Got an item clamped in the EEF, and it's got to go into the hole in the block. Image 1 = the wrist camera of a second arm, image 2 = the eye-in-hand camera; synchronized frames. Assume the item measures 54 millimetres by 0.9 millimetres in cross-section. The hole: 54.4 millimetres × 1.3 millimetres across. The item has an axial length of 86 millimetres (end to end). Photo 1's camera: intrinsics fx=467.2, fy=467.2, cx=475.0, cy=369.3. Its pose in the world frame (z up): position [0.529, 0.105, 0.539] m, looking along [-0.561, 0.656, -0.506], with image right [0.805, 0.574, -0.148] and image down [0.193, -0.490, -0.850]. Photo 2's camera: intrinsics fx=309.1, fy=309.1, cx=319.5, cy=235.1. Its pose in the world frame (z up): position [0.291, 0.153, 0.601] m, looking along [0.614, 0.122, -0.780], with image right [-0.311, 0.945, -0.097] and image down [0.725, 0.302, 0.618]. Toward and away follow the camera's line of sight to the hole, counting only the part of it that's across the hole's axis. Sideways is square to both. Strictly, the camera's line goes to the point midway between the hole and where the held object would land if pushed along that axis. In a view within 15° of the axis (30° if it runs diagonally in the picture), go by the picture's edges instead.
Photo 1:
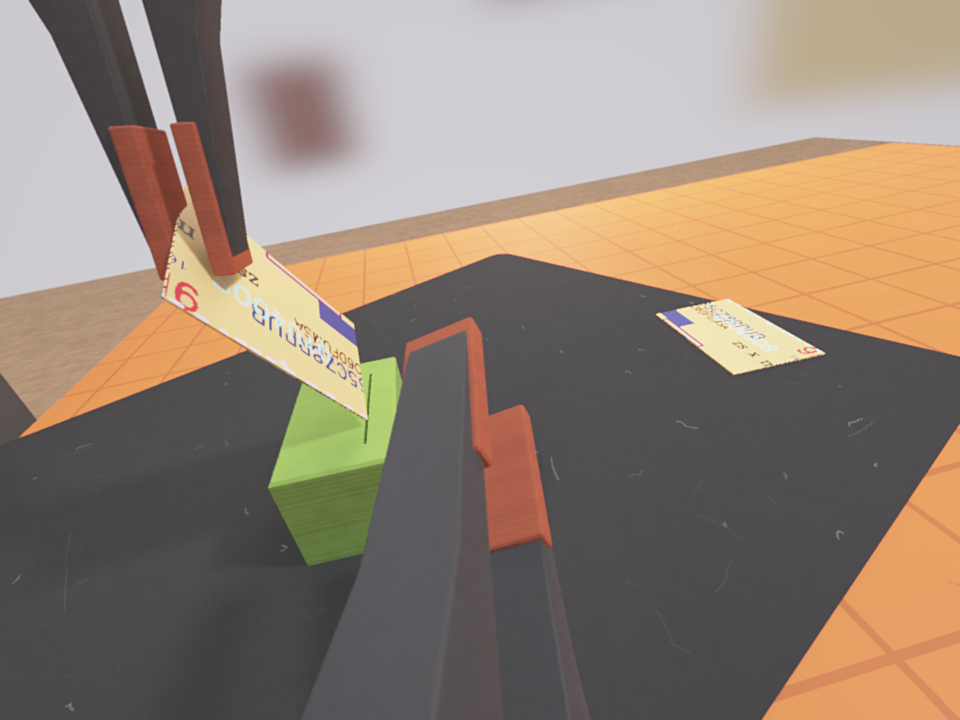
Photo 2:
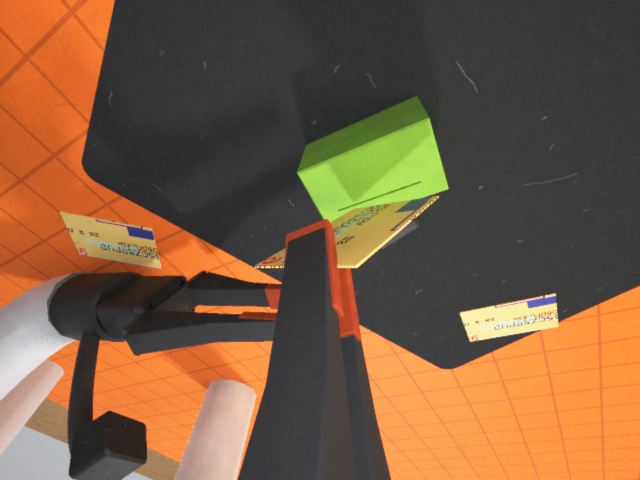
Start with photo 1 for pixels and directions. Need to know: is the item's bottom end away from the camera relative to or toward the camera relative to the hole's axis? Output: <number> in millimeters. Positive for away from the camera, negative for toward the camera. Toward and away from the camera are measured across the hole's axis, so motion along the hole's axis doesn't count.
9
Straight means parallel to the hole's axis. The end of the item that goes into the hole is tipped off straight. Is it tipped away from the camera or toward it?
away
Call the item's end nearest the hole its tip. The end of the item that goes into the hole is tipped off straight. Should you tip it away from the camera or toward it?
toward
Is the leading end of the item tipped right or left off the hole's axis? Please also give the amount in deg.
27 degrees right
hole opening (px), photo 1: (368, 404)
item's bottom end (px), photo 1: (359, 368)
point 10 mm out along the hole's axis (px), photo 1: (361, 385)
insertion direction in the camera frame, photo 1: [0.15, 0.85, 0.51]
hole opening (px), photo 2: (377, 197)
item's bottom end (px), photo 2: (392, 203)
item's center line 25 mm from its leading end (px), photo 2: (372, 216)
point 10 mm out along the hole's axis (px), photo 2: (378, 205)
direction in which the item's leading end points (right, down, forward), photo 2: [0.59, -0.36, 0.72]
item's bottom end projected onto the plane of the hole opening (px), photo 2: (390, 191)
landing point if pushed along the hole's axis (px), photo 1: (367, 394)
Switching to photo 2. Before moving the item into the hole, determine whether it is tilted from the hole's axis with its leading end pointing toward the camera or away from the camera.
away
